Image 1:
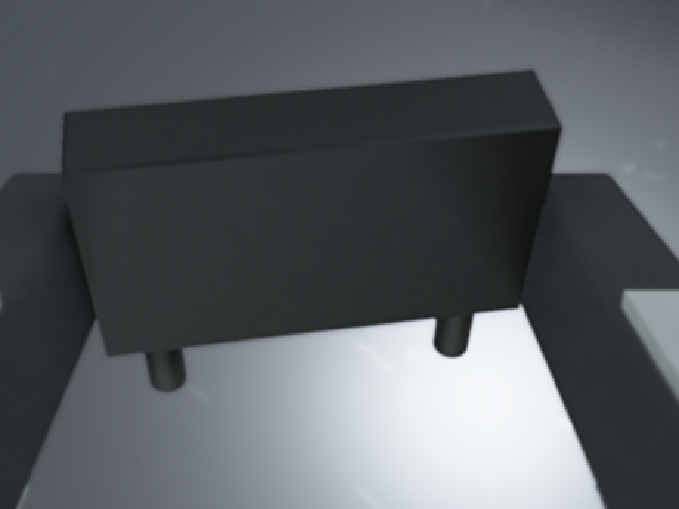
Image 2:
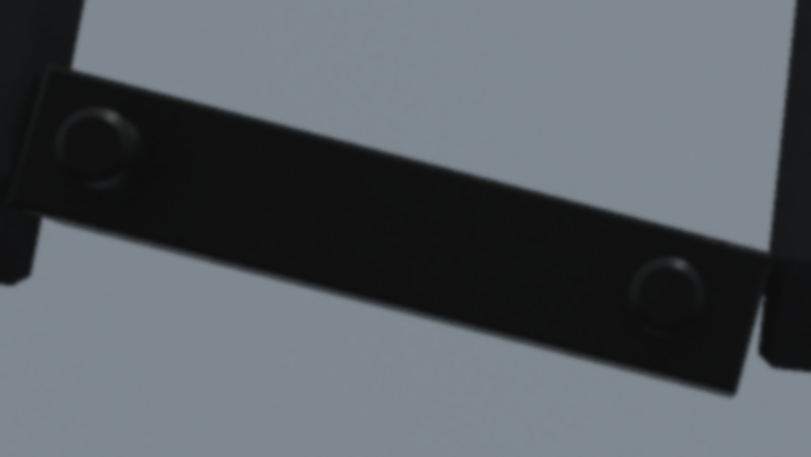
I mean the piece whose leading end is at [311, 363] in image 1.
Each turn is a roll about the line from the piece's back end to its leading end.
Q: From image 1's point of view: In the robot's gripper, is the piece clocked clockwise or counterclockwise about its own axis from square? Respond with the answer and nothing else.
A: Counterclockwise
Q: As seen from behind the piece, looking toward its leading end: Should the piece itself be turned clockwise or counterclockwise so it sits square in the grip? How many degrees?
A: Clockwise, 8°
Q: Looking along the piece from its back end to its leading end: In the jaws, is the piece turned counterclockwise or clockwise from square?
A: Counterclockwise
